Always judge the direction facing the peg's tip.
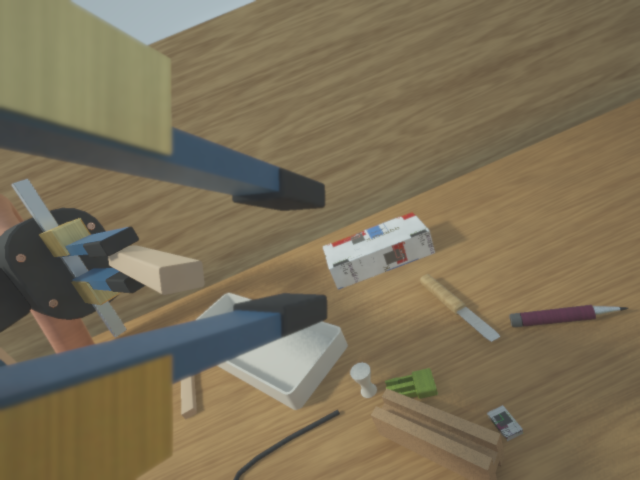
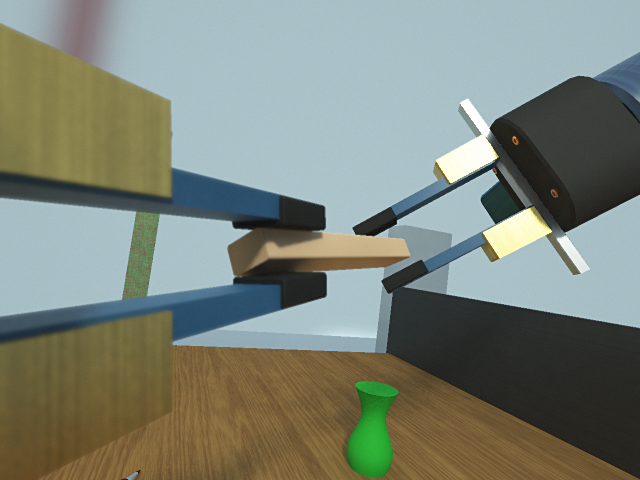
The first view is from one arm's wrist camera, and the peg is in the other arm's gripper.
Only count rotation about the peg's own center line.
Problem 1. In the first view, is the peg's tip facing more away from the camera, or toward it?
toward
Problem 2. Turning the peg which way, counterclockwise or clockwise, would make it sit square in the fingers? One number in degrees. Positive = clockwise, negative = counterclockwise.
-21
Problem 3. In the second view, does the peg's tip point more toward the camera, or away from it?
away
